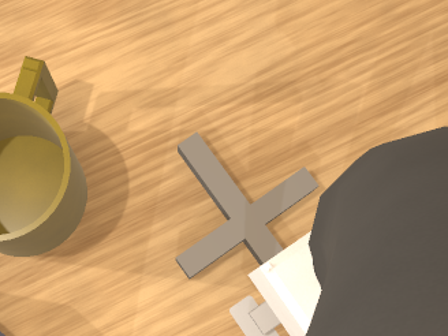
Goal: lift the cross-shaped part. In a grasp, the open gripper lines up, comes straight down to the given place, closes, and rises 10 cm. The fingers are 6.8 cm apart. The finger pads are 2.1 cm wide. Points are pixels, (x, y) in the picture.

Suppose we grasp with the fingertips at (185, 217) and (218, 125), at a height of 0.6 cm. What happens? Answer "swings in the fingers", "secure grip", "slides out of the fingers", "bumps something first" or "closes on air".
secure grip
